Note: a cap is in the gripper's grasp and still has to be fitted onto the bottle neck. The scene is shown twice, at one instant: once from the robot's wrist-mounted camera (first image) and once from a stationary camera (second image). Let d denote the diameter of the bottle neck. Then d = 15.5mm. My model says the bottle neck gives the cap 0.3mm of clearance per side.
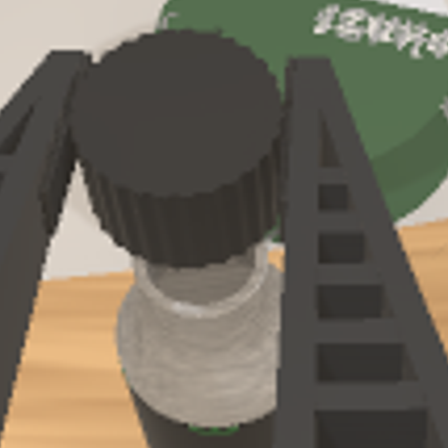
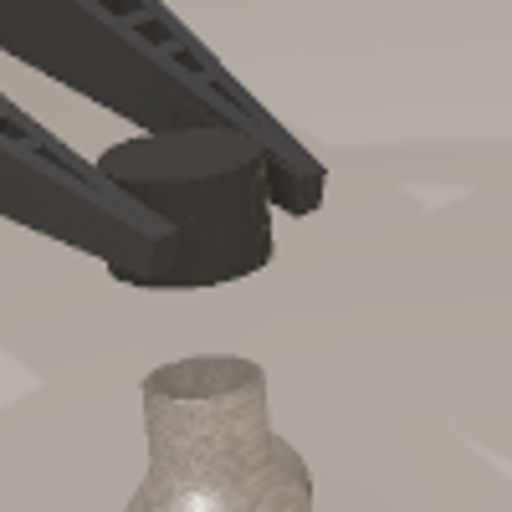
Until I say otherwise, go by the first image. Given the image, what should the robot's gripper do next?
It's lined up and straight, so guide it straight on.
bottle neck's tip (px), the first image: (200, 257)
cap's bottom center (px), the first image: (188, 185)
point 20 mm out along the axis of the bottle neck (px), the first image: (184, 161)
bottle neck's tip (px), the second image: (202, 377)
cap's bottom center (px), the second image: (190, 260)
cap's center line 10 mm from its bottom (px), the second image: (182, 183)
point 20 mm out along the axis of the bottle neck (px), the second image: (186, 226)
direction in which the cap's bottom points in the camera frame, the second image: [0.10, 0.91, 0.40]
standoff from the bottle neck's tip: 16 mm
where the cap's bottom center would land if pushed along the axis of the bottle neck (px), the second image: (202, 377)
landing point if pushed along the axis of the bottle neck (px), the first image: (200, 257)
